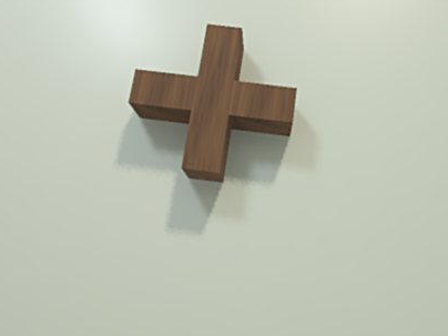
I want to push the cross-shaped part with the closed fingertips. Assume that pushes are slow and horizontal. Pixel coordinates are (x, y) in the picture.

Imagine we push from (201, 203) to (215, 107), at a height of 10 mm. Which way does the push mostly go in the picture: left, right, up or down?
up

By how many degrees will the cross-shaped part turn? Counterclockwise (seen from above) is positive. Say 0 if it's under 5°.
0
